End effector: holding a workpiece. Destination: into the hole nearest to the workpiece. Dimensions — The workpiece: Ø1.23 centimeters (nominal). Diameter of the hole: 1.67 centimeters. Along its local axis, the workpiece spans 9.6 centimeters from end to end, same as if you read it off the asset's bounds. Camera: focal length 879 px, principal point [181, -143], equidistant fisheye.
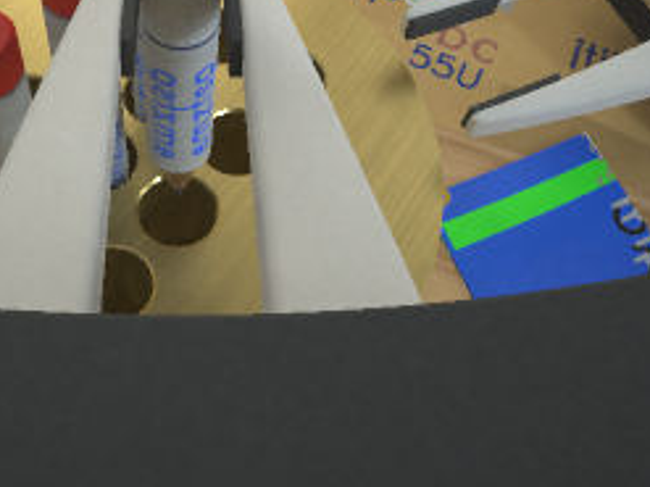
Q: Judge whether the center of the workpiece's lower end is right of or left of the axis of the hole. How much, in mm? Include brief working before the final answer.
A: Lower end at [178, 192], hole at [177, 210]
Gap along the axis ≈ 0.2 mm
Pushed straight in, it lands at [178, 192]
Its miss has a component of 0.8 px right
Scale that way ≈ 4.78 px/mm
Offset = 0.8 / 4.78 = 0.2 mm
=> 0.2 mm right
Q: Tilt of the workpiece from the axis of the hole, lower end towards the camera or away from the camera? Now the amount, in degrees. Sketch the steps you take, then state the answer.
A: If it were straight, the workpiece would be seen about 28° from end-on
It's seen about 27° from end-on
Its top leans 28 - 27 = 1° towards the camera, so its lower end points away from the camera
=> 1° away
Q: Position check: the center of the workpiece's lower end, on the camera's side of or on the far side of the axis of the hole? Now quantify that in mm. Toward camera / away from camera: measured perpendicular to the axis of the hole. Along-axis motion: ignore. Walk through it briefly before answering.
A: Lower end at [178, 192], hole at [177, 210]
Gap along the axis ≈ 0.2 mm
Pushed straight in, it lands at [178, 192]
Its miss has a component of 17.8 px away from the camera
Scale that way ≈ 4.14 px/mm
Offset = 17.8 / 4.14 = 4.3 mm
=> 4.3 mm to the far side
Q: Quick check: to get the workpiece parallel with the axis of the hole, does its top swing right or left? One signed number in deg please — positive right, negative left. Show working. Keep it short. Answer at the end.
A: Lower end at [178, 192]
50 mm back along its center line: [180, 54]
If it were straight, that would be at [177, 51]
The difference has a component of 2.9 px right
At about 6.02 px/mm, that's 2.9 / 6.02 = 0.5 mm
Its top leans asin(0.5 / 50) = 1° that way, so its lower end points left
=> -1
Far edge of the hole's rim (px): [177, 176]
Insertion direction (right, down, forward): [0.00, 0.76, 0.65]
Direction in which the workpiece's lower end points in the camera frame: [-0.01, 0.76, 0.65]
